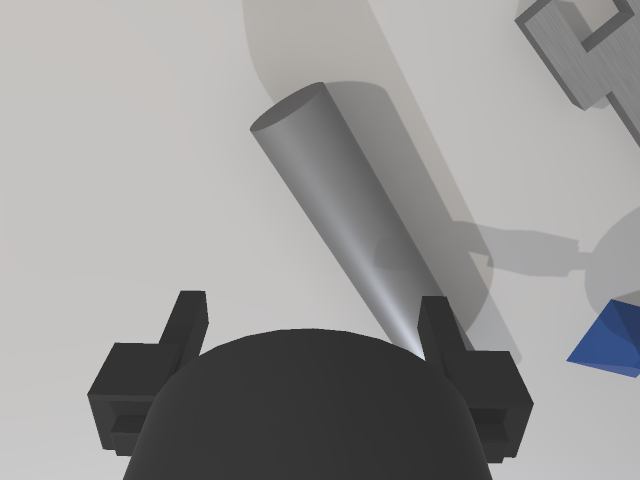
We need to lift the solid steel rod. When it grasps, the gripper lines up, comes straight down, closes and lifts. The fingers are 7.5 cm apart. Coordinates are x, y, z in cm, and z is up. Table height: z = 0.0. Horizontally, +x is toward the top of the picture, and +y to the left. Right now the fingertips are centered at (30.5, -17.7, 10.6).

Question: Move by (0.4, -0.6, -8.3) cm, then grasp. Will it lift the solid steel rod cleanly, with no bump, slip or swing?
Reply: No.
